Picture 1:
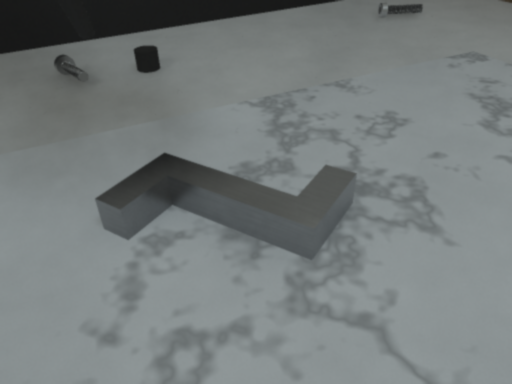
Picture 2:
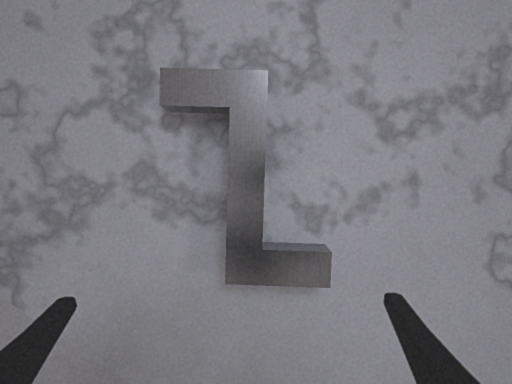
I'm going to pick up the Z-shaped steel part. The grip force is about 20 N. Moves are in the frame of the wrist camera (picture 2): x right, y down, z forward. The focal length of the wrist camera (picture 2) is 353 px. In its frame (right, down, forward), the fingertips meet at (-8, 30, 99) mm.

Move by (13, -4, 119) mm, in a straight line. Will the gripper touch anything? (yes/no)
yes

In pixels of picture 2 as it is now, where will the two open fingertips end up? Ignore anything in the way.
(195, 235) and (335, 233)
